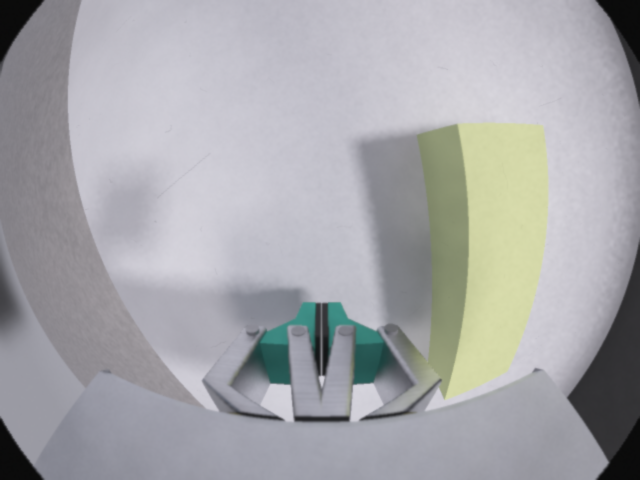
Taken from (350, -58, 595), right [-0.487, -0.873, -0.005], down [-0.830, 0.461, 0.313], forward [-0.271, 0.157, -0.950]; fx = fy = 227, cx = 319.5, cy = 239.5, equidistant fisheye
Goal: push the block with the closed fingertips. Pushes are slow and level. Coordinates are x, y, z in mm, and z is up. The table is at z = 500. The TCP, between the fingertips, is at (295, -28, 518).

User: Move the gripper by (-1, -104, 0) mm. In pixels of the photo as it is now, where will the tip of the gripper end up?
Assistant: (519, 215)

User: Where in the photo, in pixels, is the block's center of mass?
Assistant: (486, 279)

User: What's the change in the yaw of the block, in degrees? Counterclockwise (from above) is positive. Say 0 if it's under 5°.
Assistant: -40
